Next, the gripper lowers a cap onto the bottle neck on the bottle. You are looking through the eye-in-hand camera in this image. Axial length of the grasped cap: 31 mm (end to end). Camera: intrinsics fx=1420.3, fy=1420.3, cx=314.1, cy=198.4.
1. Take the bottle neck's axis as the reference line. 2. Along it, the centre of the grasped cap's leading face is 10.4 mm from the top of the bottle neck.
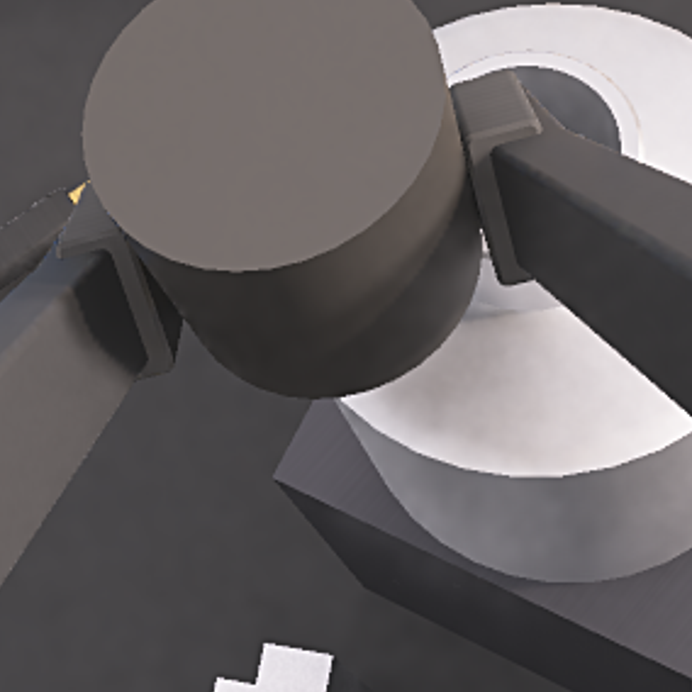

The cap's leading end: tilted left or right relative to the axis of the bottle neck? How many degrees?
Left, 1°

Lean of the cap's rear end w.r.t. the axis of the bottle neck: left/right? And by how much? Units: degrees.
Right, 1°
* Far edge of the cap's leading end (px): (293, 130)

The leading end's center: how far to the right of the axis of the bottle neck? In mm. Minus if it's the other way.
-23.7

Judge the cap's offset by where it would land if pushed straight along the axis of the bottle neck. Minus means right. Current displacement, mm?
23.7 mm
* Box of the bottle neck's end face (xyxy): [404, 52, 638, 255]
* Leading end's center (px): (328, 254)

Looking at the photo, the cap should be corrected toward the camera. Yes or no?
No

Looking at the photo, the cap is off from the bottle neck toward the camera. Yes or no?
Yes
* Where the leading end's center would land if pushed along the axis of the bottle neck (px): (348, 294)
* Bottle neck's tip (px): (519, 149)
